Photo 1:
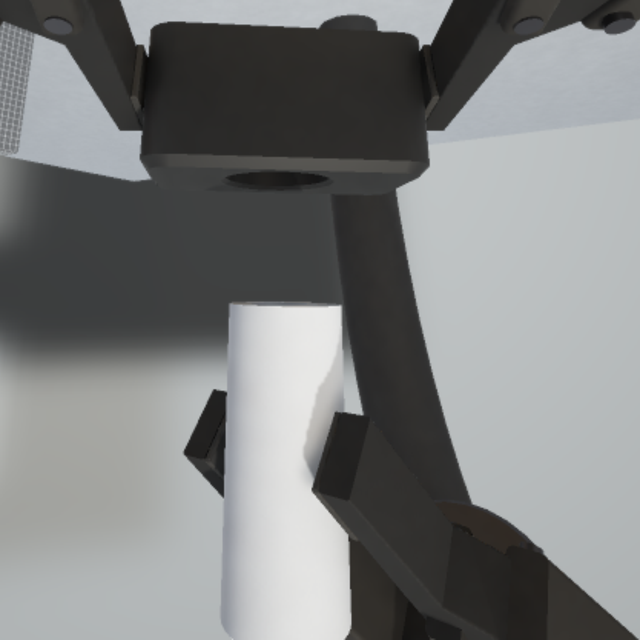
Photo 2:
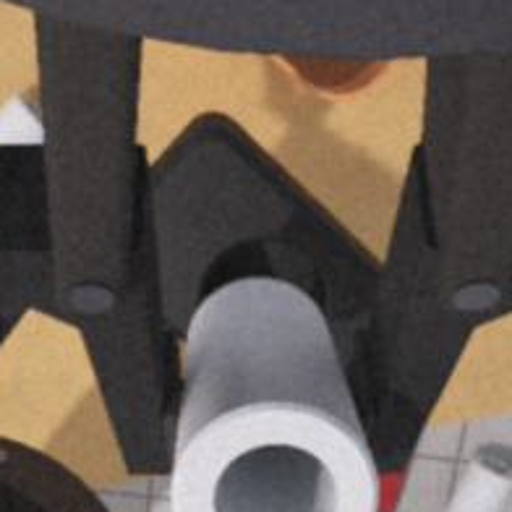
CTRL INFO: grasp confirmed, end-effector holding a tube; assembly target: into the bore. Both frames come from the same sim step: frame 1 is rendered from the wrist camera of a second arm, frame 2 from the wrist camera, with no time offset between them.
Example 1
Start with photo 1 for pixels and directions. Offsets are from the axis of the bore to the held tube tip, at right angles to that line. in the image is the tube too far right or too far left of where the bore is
too far right
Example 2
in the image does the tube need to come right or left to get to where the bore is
left
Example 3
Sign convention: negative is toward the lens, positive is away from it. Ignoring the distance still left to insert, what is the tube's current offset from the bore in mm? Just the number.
-1.2
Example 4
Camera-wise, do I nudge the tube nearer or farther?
farther
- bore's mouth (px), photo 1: (277, 181)
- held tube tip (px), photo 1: (285, 304)
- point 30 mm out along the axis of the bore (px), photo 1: (277, 320)
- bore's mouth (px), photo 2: (264, 302)
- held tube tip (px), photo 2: (258, 346)
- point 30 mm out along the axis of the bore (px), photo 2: (271, 353)
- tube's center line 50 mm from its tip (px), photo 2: (273, 483)
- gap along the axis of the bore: 26.6 mm
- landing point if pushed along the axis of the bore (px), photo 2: (253, 302)
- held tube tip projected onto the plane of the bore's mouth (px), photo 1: (284, 181)
